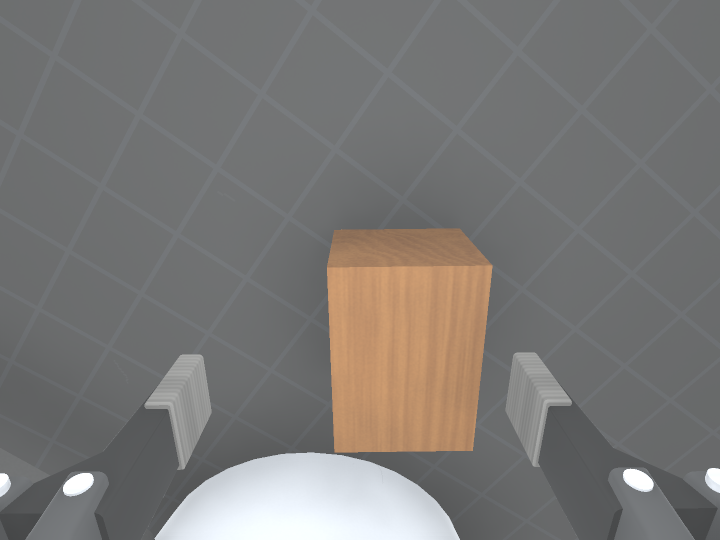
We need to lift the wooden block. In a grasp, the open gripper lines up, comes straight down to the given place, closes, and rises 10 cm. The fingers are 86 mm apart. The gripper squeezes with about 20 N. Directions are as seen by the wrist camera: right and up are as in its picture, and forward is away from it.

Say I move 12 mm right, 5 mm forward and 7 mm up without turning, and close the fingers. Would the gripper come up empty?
No

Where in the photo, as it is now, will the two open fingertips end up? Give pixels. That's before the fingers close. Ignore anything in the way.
(256, 355) and (544, 353)

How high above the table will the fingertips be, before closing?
32 mm
